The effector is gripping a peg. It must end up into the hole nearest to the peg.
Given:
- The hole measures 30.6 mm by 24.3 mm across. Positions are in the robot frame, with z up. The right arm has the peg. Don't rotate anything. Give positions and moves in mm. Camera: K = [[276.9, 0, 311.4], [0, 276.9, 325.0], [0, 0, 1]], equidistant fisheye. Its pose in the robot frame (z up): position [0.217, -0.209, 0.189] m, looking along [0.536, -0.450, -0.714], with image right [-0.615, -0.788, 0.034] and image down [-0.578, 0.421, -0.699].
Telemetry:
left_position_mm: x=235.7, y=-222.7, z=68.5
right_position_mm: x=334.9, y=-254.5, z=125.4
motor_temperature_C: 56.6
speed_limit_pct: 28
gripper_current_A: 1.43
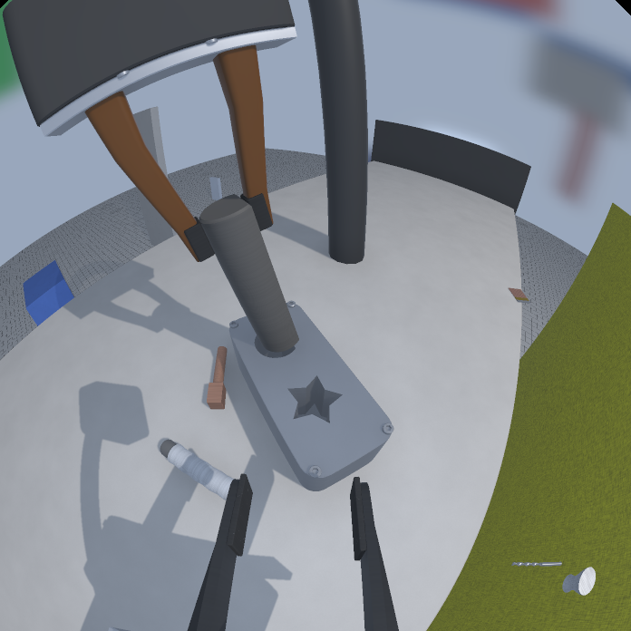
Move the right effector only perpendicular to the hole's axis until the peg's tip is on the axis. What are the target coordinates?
x=335.5, y=-250.3, z=125.4
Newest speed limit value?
28%
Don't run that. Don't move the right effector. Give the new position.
x=334.9, y=-254.5, z=125.4
